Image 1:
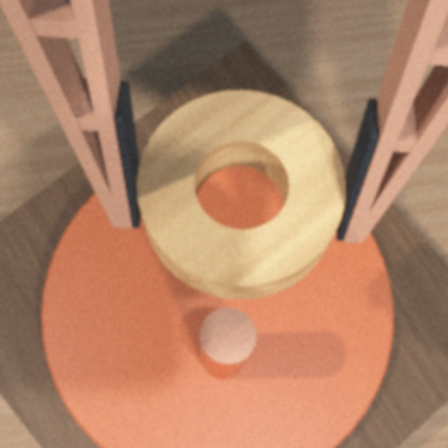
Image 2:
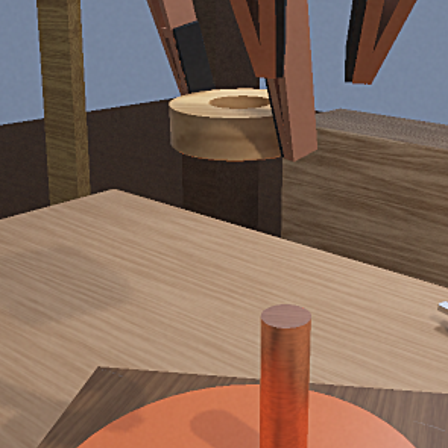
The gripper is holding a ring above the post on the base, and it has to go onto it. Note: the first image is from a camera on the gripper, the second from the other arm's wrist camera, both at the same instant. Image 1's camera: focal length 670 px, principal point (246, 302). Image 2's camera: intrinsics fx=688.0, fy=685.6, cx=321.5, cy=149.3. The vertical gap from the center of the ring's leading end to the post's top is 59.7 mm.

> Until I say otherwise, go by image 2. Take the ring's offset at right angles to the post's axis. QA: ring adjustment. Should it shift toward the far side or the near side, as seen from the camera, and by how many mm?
Far side, 11 mm

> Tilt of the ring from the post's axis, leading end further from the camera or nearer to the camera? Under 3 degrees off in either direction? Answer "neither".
neither

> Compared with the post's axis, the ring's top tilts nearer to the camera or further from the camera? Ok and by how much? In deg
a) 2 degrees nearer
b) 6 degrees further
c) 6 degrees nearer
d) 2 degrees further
a

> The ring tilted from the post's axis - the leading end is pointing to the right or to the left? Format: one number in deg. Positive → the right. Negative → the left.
1

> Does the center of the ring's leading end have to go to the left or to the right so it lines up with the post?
right

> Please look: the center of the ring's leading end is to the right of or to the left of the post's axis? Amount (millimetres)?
left, 14 mm

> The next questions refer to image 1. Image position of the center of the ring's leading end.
(239, 206)

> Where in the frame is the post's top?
(228, 335)

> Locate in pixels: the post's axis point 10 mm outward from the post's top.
(229, 330)

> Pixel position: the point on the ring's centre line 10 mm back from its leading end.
(241, 187)

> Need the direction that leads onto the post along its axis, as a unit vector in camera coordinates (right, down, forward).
[-0.06, 0.19, 0.98]

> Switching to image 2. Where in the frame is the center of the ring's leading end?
(241, 141)

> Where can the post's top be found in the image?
(286, 315)

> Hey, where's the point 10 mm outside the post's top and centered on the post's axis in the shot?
(286, 286)

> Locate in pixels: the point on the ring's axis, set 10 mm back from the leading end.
(240, 106)

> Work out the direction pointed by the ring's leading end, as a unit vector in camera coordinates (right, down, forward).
[-0.01, 0.96, 0.27]

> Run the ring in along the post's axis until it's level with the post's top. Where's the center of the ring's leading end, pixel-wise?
(241, 334)

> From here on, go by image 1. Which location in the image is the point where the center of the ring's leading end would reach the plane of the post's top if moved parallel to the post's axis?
(229, 274)
